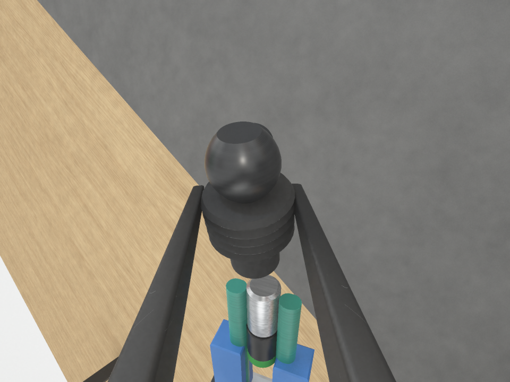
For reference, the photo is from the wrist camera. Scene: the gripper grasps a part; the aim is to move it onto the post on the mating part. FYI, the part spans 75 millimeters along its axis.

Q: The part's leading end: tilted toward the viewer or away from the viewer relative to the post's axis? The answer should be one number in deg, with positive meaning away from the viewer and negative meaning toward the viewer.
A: +10

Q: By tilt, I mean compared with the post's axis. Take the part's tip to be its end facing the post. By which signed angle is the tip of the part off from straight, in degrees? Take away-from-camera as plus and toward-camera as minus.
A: +10°

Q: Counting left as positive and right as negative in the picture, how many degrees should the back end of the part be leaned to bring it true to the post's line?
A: -4°

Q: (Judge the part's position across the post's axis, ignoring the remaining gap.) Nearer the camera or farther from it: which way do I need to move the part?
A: Farther from it.

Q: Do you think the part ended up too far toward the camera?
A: Yes

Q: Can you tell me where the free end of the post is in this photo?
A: (263, 284)

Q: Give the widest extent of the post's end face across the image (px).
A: 28 px

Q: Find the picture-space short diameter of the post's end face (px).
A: 22 px

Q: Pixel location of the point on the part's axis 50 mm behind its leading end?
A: (246, 185)

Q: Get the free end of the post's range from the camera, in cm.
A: 18.0 cm

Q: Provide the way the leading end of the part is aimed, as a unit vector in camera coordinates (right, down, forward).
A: [0.08, 0.76, 0.64]

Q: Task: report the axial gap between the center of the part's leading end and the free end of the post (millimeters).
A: 25.8 mm

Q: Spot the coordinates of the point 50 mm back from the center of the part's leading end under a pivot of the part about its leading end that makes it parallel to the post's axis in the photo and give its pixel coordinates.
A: (254, 174)

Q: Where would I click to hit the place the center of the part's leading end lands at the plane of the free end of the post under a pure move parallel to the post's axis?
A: (255, 290)
